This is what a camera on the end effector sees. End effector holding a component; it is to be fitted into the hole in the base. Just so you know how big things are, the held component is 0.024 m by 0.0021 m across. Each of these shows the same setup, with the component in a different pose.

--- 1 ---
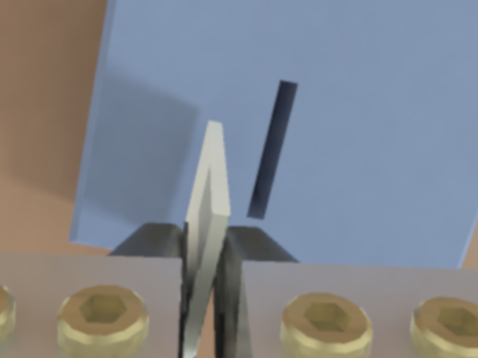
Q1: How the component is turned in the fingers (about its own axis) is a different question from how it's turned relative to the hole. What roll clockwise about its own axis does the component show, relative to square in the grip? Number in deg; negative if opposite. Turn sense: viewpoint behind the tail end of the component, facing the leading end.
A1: 10
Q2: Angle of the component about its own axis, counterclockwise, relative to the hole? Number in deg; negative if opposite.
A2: -1
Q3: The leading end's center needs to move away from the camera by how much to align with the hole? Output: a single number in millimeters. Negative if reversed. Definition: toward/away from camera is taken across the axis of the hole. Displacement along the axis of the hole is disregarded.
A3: -3.7
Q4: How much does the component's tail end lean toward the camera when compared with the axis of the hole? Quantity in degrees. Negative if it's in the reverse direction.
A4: 3
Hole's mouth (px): (271, 152)

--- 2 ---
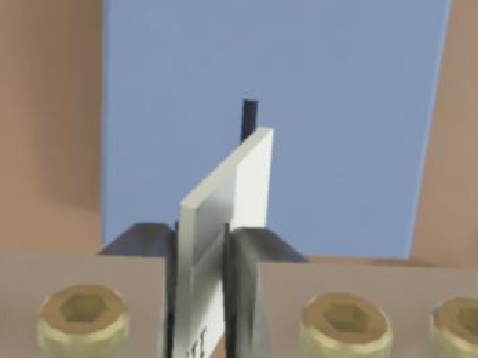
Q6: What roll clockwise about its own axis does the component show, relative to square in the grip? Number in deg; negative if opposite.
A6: 1
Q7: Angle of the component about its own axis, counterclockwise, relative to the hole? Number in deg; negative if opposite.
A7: 1
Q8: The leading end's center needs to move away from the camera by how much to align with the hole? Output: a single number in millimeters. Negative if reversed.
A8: 6.6
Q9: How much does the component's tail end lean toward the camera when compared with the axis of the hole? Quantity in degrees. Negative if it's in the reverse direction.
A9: 9
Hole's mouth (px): (246, 155)
